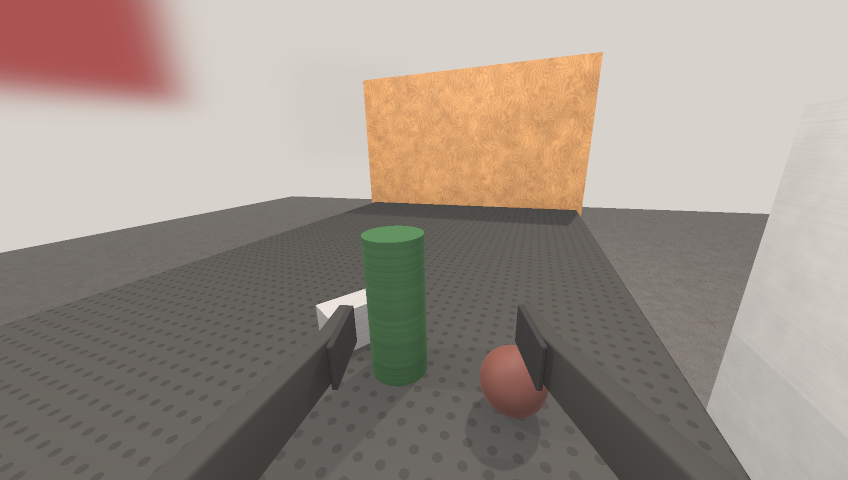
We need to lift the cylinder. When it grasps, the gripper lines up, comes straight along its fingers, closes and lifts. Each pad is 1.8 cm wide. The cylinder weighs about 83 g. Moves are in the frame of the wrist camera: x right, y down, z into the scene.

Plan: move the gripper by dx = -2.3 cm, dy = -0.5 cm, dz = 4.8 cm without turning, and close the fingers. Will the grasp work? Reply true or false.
true
